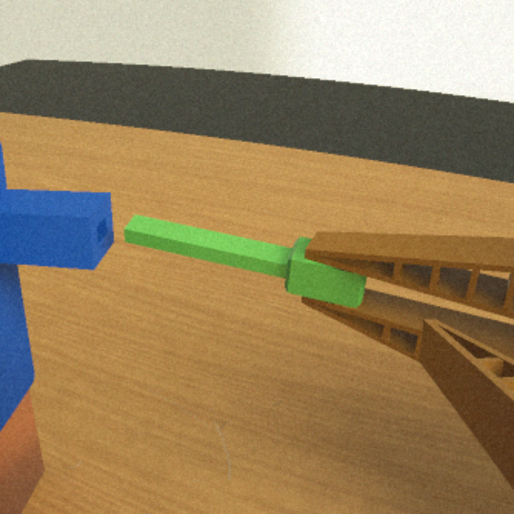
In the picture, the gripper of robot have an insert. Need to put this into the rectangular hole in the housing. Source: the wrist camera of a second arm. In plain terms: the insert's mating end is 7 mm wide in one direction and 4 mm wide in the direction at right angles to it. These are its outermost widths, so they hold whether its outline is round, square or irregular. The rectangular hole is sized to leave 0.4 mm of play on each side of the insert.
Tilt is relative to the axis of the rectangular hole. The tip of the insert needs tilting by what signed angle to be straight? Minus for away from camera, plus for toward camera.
+4.4°
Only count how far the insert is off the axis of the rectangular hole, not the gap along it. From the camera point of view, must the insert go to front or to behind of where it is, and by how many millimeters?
To behind, 2.5 mm
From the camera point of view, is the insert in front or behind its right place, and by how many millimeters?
In front, 2.5 mm
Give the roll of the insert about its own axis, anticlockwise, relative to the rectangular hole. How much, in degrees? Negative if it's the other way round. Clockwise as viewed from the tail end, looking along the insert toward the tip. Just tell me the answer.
10.2
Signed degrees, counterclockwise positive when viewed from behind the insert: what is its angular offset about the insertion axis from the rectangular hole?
+10.2
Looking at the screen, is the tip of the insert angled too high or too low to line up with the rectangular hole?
Too high
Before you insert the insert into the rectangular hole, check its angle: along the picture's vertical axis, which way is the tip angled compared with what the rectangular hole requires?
Up
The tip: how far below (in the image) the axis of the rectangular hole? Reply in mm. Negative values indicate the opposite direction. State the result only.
-1.0
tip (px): [129, 228]
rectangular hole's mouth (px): [102, 230]
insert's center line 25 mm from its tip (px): [224, 249]
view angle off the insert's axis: 69.7°
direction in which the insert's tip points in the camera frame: [-0.93, -0.20, 0.31]
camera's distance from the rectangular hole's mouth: 18.0 cm
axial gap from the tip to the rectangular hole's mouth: 8.1 mm
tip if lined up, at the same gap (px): [132, 232]
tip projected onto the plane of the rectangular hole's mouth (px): [99, 226]
